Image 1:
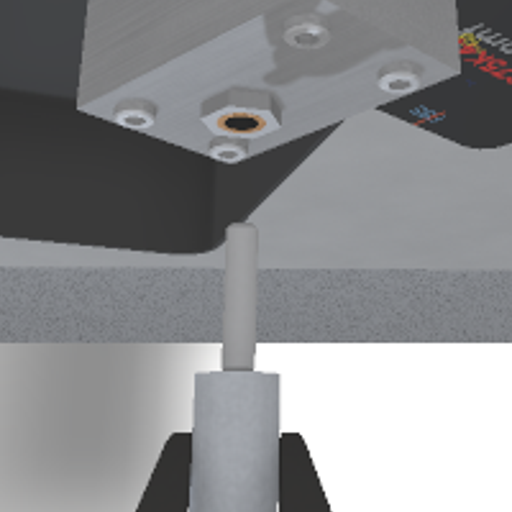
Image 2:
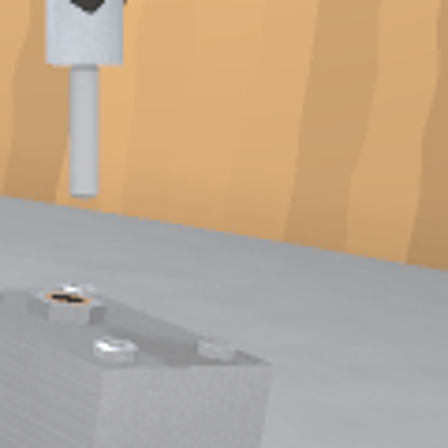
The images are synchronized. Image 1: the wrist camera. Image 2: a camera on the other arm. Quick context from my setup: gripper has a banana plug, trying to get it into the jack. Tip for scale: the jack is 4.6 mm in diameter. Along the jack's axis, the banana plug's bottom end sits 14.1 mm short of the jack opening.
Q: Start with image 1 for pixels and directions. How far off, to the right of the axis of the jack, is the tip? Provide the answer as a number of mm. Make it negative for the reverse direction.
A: 1
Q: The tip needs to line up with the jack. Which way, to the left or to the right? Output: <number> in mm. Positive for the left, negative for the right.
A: 1
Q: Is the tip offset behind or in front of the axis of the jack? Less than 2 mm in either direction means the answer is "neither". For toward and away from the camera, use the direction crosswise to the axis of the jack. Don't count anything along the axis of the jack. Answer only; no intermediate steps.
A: neither
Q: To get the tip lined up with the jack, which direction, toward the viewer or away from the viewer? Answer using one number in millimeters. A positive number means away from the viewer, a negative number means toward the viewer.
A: 1
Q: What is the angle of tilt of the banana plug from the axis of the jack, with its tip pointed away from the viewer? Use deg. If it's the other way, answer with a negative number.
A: -7
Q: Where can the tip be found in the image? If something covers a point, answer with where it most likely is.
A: (242, 224)
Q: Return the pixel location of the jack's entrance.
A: (241, 123)
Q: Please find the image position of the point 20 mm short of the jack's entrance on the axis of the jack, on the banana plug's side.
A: (237, 271)
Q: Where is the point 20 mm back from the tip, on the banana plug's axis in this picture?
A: (237, 391)
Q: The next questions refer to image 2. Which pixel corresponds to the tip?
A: (84, 197)
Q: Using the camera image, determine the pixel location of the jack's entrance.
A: (67, 298)
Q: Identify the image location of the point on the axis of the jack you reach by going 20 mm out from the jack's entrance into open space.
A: (86, 154)
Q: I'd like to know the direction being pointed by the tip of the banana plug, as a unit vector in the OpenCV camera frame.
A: [0.01, 0.97, 0.23]
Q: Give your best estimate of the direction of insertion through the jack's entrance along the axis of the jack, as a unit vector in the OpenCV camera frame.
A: [-0.12, 0.96, 0.27]
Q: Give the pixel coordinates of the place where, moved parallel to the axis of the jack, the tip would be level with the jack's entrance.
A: (70, 300)
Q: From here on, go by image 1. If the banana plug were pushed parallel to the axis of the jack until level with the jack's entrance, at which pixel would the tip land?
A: (245, 121)
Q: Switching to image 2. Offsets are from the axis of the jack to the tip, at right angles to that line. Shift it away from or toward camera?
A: Away
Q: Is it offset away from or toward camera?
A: Toward
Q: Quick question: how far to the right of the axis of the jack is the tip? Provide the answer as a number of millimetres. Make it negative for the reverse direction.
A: 0
